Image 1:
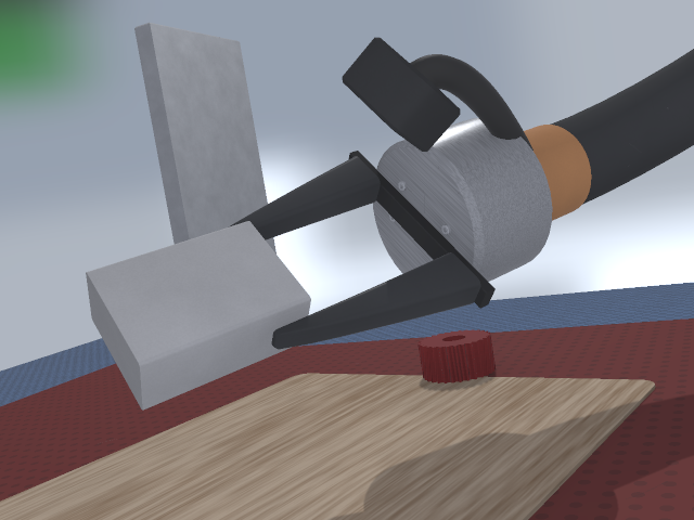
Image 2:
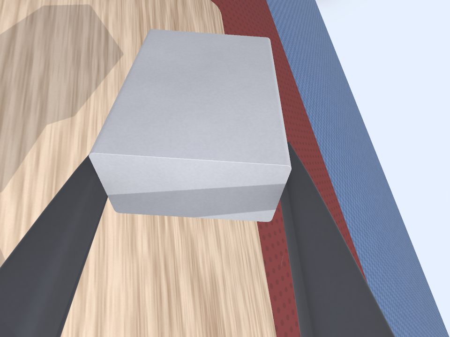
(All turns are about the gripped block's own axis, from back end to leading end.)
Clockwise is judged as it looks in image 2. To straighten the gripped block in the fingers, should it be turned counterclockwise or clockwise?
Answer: counterclockwise
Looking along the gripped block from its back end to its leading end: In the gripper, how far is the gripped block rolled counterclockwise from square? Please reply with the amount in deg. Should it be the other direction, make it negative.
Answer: -2
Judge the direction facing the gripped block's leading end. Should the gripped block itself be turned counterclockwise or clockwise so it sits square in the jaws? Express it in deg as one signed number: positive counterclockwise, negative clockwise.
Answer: -2
